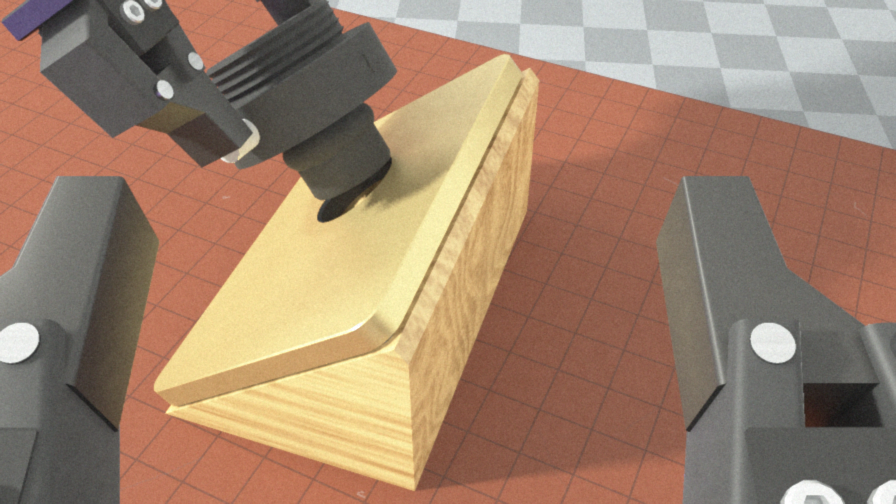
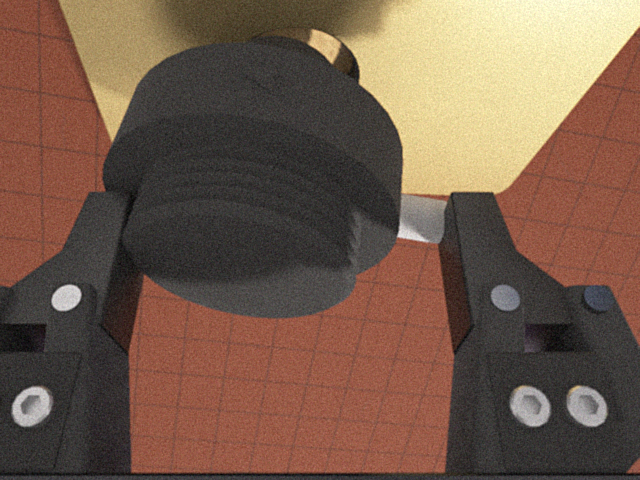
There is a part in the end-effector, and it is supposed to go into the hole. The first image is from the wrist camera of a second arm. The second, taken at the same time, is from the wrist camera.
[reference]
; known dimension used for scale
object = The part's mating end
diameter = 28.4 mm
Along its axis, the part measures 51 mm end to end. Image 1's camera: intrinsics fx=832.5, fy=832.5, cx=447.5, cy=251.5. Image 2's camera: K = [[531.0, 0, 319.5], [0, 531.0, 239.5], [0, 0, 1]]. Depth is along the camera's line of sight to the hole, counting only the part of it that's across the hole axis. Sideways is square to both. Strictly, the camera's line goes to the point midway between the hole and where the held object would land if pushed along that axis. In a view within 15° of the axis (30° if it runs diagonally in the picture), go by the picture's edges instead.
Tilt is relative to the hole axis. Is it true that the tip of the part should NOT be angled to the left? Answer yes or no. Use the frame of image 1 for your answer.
yes

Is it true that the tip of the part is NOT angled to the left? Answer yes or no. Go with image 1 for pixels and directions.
no

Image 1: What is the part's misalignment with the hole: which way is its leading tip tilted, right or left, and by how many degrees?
Left, 9 degrees

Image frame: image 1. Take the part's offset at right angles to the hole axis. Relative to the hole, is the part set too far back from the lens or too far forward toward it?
Too far back from the lens, 1.6 mm.

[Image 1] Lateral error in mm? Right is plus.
2.5 mm

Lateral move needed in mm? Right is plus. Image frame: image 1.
-2.5 mm

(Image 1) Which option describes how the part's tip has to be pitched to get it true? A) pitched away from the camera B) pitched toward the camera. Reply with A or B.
A
